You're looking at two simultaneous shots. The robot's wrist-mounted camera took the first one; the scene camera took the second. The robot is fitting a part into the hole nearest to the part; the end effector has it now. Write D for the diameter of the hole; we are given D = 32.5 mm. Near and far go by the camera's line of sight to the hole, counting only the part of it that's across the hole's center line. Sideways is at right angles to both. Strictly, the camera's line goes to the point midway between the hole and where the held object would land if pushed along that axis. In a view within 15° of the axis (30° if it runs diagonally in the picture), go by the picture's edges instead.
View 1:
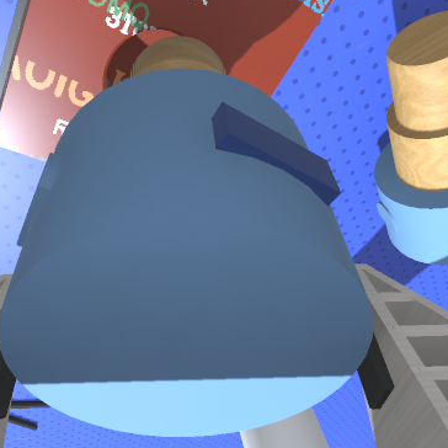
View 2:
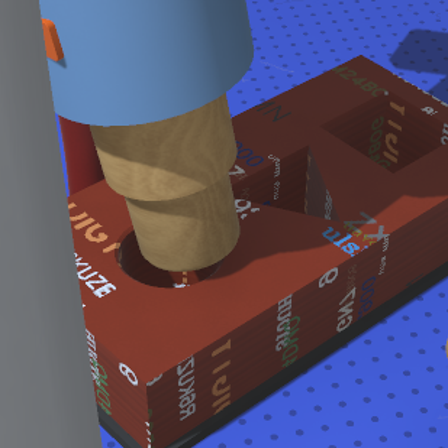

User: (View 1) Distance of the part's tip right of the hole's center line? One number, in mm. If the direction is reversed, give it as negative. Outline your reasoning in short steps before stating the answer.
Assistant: Leading end at [178, 87], hole at [155, 85]
Gap along the axis ≈ 5.1 mm
Pushed straight in, it lands at [175, 80]
Its miss has a component of 19.5 px right
Scale that way ≈ 3.11 px/mm
Offset = 19.5 / 3.11 = 6.3 mm
Answer: +6.3

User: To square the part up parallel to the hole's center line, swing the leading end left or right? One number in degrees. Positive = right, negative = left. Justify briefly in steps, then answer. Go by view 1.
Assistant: Leading end at [178, 87]
50 mm back along its center line: [180, 176]
If it were straight, that would be at [217, 171]
The difference has a component of 36.0 px left
At about 4.18 px/mm, that's 36.0 / 4.18 = 8.6 mm
Its tail end leans asin(8.6 / 50) = 10° that way, so its leading end points right
Answer: -10
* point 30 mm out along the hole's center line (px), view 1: [172, 129]
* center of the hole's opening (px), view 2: [170, 250]
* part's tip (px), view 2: [190, 240]
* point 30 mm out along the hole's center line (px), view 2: [166, 171]
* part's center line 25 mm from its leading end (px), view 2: [173, 172]
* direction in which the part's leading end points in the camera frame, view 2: [0.14, 0.71, 0.69]
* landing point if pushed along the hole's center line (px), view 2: [191, 252]

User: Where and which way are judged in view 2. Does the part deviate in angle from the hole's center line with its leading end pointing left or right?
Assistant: right

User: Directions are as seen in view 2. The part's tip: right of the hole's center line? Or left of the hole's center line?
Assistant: right

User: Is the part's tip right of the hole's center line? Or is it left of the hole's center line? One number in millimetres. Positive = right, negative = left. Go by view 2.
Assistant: +6.2
